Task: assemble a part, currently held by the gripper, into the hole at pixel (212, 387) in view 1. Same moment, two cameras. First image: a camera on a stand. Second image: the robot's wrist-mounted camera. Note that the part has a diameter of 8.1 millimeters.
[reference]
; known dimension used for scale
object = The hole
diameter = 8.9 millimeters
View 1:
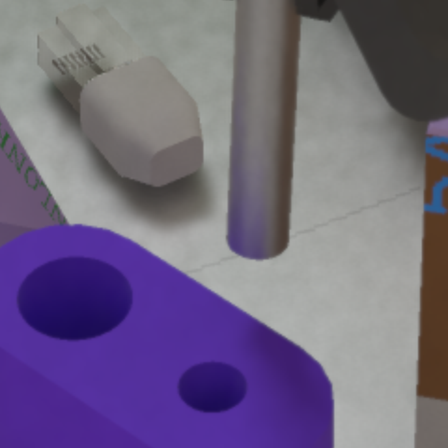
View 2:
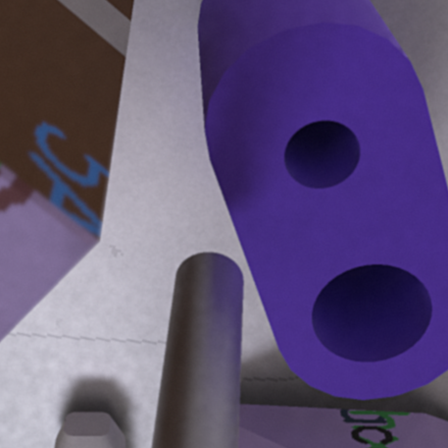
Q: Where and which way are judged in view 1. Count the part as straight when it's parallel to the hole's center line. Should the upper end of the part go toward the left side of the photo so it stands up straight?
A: Yes
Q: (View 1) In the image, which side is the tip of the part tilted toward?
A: Left
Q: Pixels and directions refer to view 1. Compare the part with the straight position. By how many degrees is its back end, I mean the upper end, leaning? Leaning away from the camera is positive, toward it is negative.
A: +5°
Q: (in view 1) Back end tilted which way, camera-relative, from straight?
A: Away from the camera.
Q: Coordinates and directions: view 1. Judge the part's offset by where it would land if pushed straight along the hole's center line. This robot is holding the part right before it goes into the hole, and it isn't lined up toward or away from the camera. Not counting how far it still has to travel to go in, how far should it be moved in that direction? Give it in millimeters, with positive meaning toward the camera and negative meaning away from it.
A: +16.9 mm
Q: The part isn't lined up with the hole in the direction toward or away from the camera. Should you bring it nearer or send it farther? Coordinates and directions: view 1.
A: Nearer
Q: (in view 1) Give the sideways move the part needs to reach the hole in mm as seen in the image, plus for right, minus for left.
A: -5.9 mm
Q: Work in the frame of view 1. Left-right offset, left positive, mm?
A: -5.9 mm
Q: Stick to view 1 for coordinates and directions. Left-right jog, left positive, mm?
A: 5.9 mm
